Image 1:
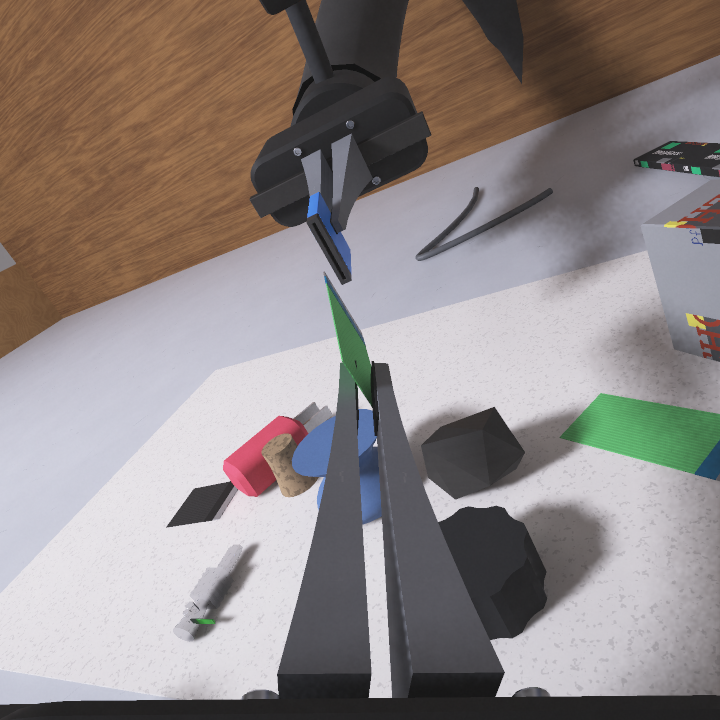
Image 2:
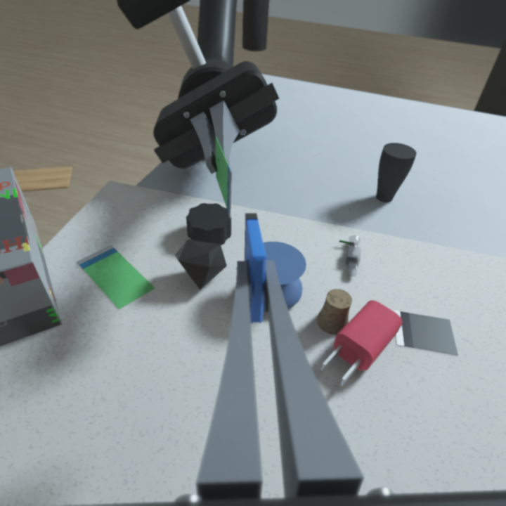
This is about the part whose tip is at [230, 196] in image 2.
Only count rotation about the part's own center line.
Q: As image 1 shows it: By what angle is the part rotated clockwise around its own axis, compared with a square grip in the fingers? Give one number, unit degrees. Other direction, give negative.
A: -30
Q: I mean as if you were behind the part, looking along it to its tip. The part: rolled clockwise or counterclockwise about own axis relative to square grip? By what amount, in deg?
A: counterclockwise, 30 deg
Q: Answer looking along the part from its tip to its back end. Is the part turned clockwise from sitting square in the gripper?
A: yes
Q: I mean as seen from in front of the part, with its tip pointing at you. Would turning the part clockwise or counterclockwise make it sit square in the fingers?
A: counterclockwise
